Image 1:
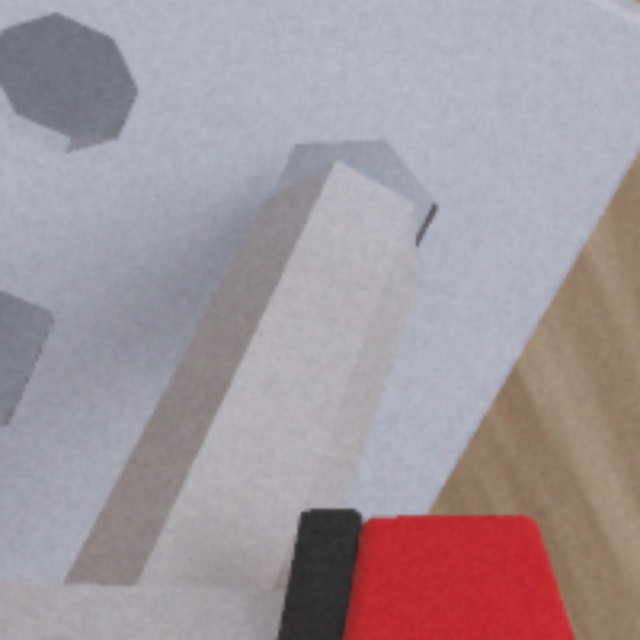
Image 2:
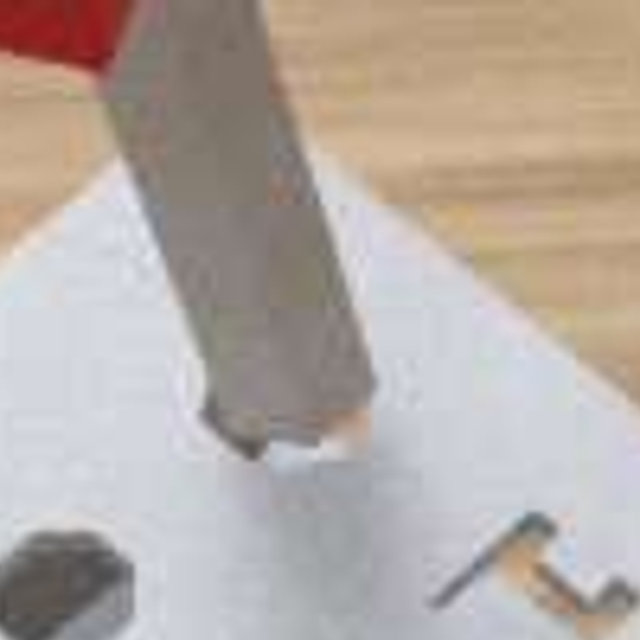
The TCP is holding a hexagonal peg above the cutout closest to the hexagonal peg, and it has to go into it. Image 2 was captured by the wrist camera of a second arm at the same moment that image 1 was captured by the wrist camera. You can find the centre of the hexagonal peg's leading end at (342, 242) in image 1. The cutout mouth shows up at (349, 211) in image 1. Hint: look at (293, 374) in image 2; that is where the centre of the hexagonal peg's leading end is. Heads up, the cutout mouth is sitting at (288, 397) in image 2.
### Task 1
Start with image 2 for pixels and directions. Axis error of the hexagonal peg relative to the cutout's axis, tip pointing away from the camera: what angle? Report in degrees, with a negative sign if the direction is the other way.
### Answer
1

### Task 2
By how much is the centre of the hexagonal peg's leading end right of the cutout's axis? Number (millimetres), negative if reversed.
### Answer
0

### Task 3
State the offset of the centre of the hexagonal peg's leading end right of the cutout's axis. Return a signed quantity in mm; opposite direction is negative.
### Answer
0

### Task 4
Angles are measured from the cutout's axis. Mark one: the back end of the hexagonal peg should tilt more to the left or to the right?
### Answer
right

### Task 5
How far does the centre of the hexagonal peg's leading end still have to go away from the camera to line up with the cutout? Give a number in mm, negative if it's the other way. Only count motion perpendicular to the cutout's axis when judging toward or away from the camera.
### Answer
0
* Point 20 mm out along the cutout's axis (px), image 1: (321, 391)
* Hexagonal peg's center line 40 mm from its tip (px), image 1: (201, 574)
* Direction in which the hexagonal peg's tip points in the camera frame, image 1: [0.06, -0.49, 0.87]
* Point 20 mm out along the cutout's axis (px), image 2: (268, 173)
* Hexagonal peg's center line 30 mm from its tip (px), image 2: (173, 32)
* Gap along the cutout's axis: 3 mm
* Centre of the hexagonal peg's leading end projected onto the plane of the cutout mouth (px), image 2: (296, 403)
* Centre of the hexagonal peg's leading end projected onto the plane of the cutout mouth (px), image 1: (345, 220)
